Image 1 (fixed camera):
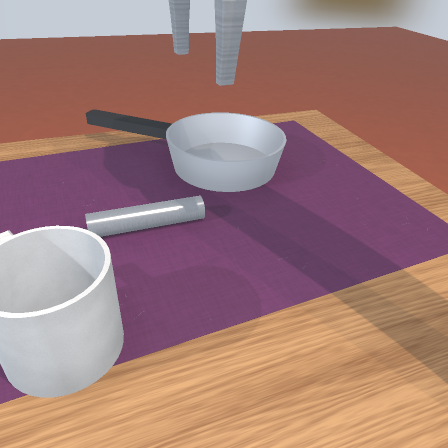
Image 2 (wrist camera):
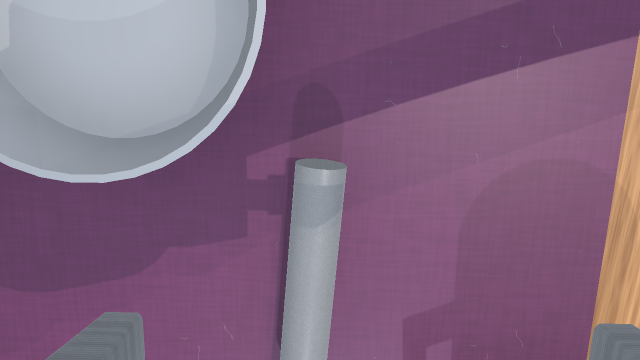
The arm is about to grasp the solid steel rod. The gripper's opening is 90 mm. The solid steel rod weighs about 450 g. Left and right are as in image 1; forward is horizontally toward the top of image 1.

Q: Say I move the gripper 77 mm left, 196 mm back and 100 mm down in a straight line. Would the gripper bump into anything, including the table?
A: Yes.
